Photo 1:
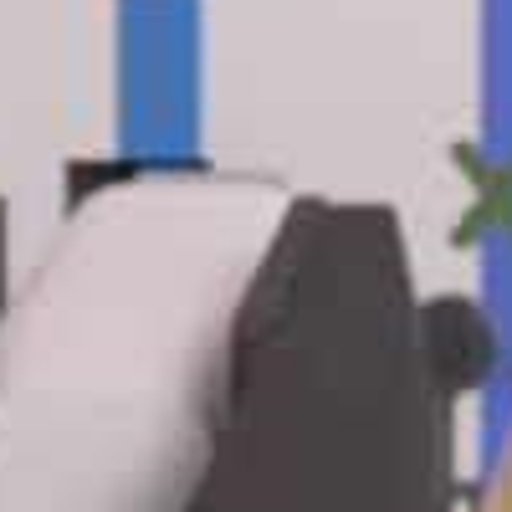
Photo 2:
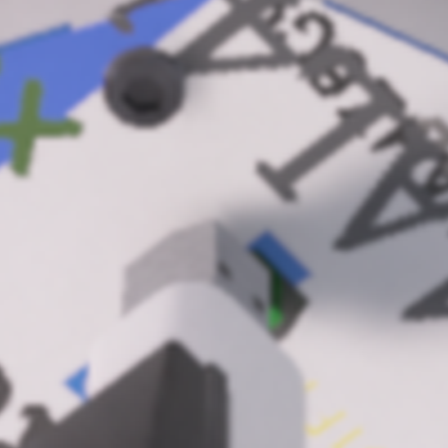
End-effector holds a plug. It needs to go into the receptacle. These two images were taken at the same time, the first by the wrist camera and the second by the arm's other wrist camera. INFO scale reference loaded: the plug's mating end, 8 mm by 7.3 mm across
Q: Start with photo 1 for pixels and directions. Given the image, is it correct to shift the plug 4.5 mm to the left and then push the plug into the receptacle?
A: Yes. It's already straight, so go ahead.
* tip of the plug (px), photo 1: (214, 235)
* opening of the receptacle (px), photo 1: (138, 227)
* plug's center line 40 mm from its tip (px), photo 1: (112, 451)
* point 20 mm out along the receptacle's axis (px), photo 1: (72, 321)
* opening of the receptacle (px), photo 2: (242, 305)
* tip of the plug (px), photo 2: (202, 273)
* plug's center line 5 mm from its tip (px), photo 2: (200, 312)
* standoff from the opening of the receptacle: 1.4 mm
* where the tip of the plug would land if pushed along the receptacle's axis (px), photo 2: (202, 262)
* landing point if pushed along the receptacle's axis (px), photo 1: (218, 229)
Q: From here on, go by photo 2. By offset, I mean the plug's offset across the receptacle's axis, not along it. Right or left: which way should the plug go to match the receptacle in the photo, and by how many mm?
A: Right, 2.7 mm
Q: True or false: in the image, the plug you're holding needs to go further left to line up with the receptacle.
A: False
